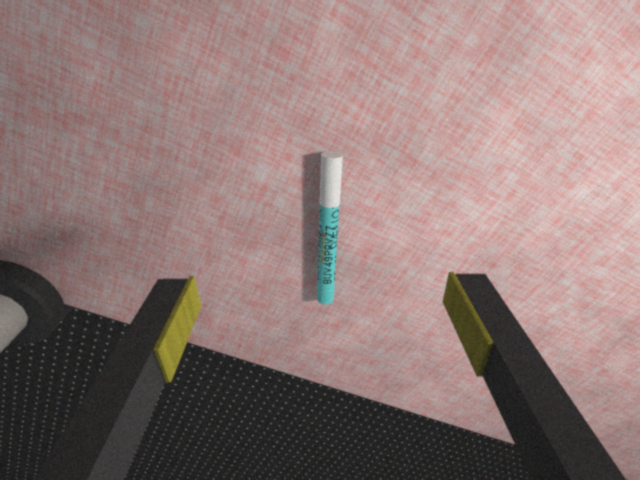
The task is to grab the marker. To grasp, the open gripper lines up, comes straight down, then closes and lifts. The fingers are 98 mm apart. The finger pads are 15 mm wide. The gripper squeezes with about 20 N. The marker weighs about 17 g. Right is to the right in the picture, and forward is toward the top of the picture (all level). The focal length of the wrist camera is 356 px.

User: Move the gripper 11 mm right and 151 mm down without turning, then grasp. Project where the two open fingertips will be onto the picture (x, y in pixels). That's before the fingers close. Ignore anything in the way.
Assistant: (268, 164) and (397, 162)

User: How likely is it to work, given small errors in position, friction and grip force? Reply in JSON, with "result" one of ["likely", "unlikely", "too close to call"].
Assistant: {"result": "likely"}

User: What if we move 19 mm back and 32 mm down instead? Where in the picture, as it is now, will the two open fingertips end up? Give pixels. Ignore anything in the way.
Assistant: (222, 278) and (418, 275)

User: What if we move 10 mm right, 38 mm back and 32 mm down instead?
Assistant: (246, 308) and (431, 305)

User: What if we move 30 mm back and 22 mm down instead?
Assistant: (221, 309) and (420, 305)

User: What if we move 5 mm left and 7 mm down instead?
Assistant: (190, 281) and (427, 276)

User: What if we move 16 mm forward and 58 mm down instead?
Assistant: (224, 194) and (415, 191)

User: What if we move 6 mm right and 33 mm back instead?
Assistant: (226, 349) and (445, 345)

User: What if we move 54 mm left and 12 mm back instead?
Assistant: (71, 313) and (309, 309)

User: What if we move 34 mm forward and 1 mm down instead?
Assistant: (181, 213) and (462, 209)
